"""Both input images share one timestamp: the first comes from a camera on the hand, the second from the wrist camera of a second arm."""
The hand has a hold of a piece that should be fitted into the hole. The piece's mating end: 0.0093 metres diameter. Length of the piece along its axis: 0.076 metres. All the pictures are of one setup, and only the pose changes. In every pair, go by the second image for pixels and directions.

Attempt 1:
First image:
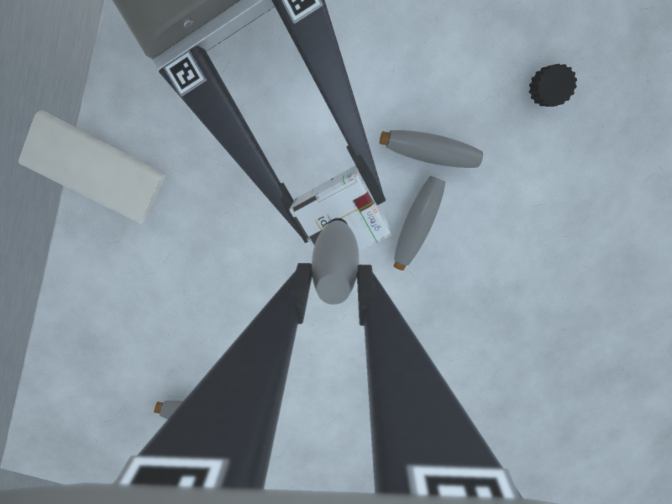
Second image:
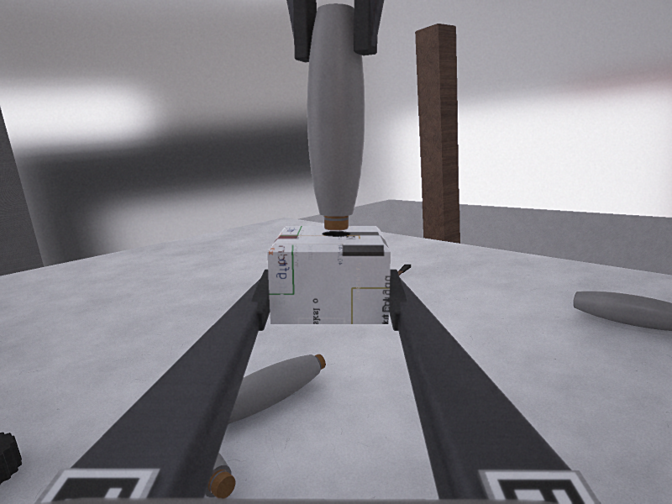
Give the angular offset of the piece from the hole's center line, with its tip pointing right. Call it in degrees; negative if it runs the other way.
0

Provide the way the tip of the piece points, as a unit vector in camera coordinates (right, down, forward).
[0.00, 0.97, 0.25]

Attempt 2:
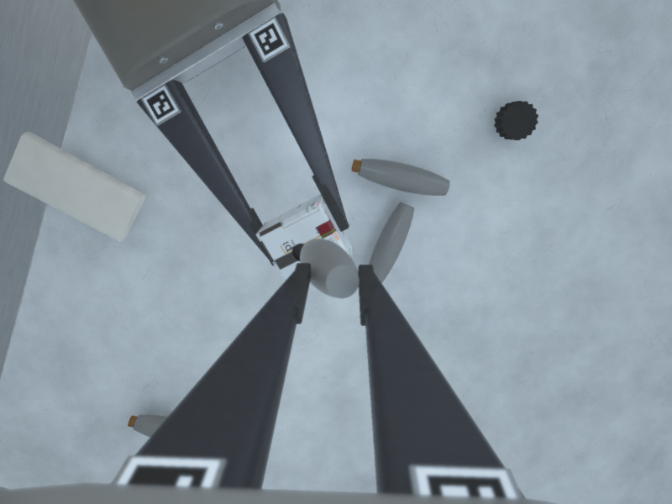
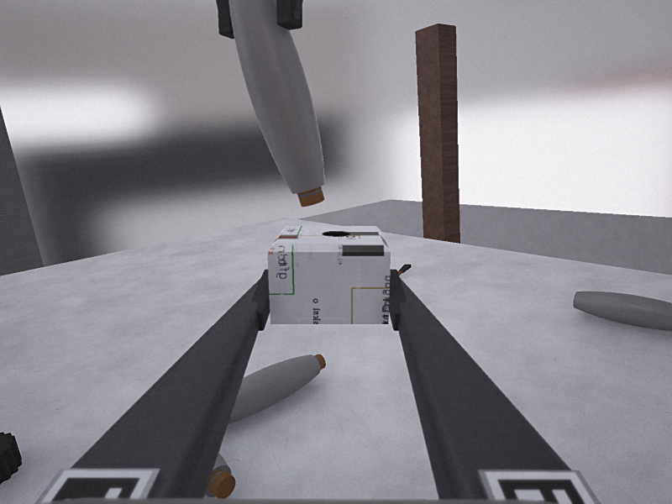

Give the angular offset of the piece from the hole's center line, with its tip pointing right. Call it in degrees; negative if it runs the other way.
16

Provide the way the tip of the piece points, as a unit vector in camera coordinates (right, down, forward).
[0.28, 0.92, 0.27]

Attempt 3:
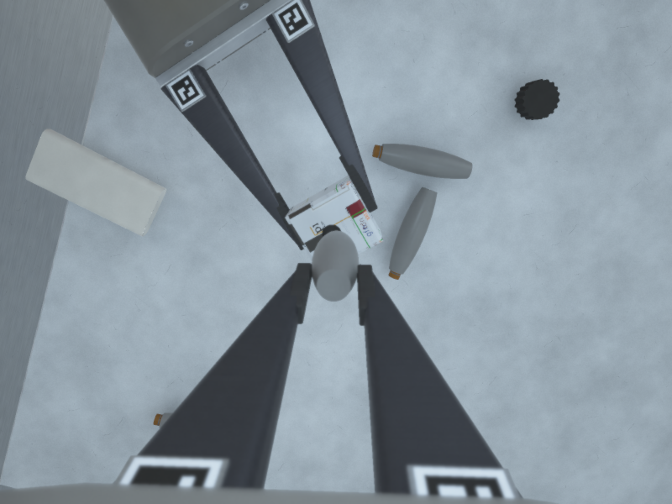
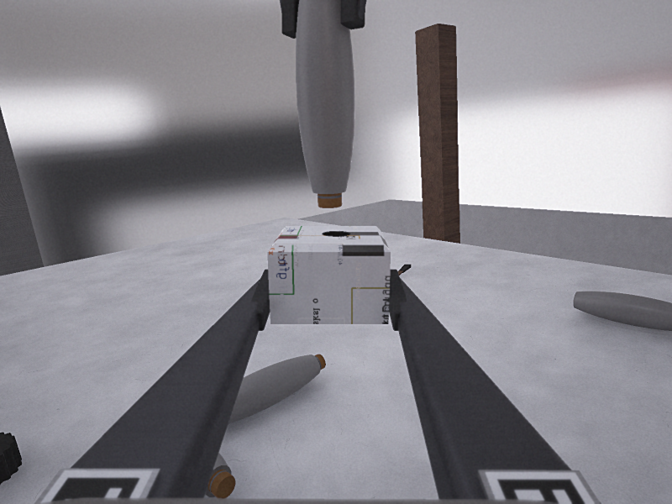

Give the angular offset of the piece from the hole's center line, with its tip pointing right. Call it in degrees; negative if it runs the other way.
2

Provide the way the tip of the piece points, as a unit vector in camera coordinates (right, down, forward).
[0.03, 0.96, 0.29]

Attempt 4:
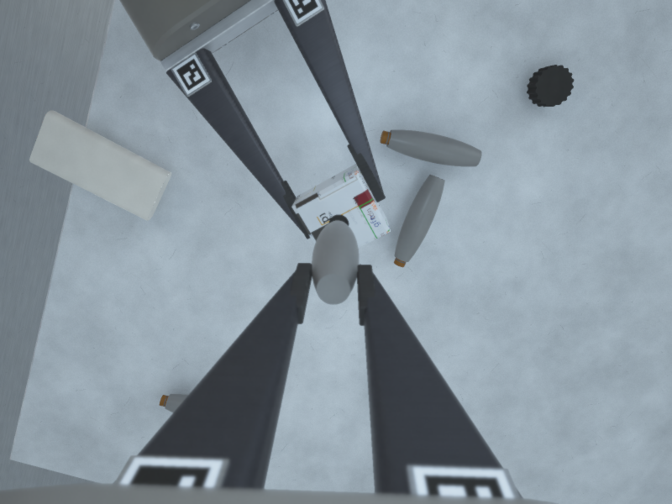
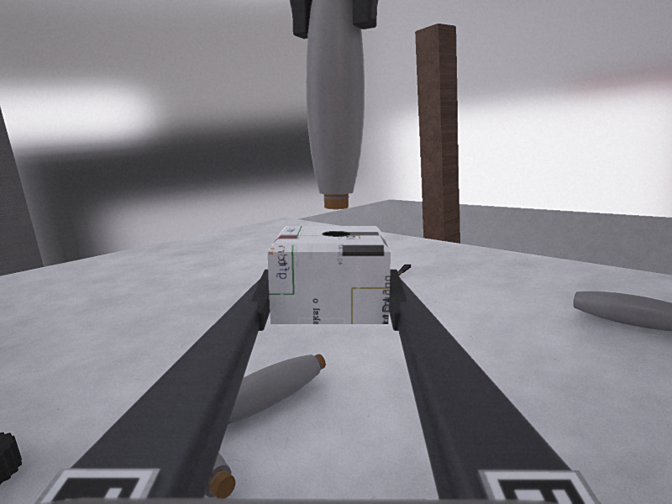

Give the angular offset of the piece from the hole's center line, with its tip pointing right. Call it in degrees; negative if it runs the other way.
0

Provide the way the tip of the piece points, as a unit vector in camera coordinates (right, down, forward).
[0.01, 0.97, 0.24]
